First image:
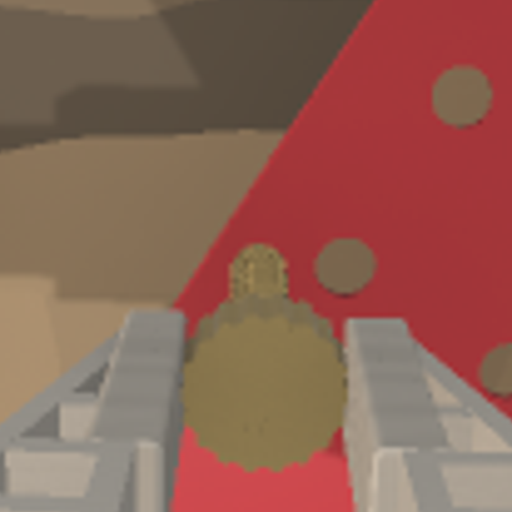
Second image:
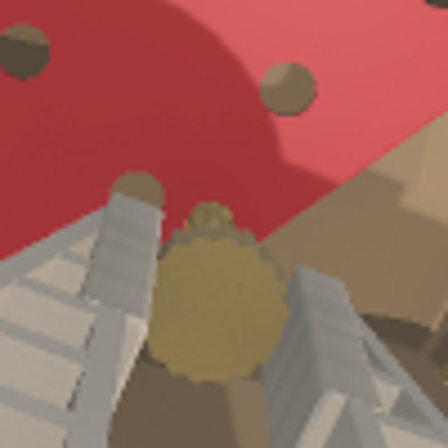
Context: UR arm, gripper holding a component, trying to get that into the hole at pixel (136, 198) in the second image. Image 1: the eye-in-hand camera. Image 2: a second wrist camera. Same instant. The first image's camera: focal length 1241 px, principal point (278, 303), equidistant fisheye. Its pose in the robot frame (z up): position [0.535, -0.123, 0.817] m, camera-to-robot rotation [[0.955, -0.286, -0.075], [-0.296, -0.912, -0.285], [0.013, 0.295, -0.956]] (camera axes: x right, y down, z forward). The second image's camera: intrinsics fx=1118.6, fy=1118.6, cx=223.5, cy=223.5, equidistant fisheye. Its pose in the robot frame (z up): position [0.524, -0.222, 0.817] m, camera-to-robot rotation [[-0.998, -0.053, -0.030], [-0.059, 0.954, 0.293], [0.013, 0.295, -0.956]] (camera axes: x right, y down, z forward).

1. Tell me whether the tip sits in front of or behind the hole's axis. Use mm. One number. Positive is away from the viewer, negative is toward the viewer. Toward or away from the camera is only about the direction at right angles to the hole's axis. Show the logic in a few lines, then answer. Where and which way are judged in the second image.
The second image: tip at (210, 224), hole at (136, 198)
The first image: tip at (258, 269), hole at (346, 267)
Let g be the gap along the axis, d the offset away from the second image's camera, and s the offset to the right in the second image
s ≈ 12.2 mm
In the second image it looks 1.5 mm out along the axis: 0.28 g + 0.95 d - 0.12 s = 1.5
In the first image it looks -2.8 mm out along the axis: 0.28 g - 0.96 d = -2.8
Solving: g = 0.3 mm, d = 3.0 mm
Final answer: +3.0
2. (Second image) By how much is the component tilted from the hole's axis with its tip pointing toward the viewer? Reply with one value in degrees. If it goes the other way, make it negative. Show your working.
Tip at (210, 224)
30 mm back along its center line: (211, 278)
If it were straight, that would be at (210, 290)
The difference has a component of 11.3 px toward the viewer
At about 6.94 px/mm, that's 11.3 / 6.94 = 1.6 mm
Its back end leans asin(1.6 / 30) = 3° that way, so its tip points away from the viewer
Final answer: -3
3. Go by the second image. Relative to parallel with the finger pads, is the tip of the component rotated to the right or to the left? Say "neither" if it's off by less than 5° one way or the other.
neither
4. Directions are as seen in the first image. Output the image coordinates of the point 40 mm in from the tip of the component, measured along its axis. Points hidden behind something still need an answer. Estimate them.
(264, 381)
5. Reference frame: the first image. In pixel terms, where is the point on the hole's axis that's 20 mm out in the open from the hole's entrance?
(356, 309)
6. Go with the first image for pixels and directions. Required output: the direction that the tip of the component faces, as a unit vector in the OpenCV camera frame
[-0.03, -0.34, 0.94]
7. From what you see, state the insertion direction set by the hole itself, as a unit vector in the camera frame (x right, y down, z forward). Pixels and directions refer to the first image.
[-0.01, -0.29, 0.96]
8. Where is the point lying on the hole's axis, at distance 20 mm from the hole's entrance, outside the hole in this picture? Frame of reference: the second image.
(128, 236)
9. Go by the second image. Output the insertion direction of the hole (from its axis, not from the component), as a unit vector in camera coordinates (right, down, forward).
[-0.01, -0.29, 0.96]
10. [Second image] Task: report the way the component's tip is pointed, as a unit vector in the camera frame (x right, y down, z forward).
[-0.02, -0.24, 0.97]
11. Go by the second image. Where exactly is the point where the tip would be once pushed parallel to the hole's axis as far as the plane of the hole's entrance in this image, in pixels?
(210, 224)
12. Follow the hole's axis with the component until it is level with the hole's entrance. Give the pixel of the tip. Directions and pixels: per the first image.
(258, 268)
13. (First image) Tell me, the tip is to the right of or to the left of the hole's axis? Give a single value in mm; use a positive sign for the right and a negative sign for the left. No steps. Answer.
-12.5
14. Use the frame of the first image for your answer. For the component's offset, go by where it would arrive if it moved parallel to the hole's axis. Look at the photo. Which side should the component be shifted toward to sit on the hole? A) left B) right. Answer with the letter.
B
